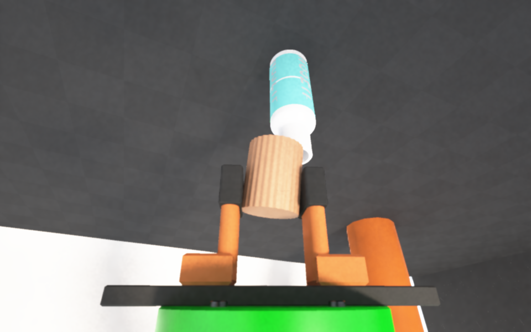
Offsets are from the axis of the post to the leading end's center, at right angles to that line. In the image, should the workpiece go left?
No
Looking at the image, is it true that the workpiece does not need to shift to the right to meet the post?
No
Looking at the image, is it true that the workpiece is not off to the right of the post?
Yes
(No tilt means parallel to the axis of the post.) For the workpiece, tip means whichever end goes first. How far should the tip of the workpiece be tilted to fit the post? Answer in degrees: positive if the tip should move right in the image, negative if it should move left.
-8°
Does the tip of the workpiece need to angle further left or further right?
Further left
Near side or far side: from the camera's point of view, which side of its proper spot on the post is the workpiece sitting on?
Near side
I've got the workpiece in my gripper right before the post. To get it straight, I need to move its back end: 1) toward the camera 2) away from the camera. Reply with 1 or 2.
1
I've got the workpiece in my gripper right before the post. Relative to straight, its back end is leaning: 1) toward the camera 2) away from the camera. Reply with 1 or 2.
2
